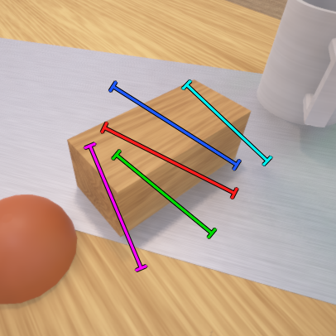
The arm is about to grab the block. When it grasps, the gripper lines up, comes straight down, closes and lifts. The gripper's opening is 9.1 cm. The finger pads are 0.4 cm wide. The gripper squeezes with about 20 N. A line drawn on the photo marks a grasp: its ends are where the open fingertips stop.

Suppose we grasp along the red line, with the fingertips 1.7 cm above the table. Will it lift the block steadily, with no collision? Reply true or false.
true
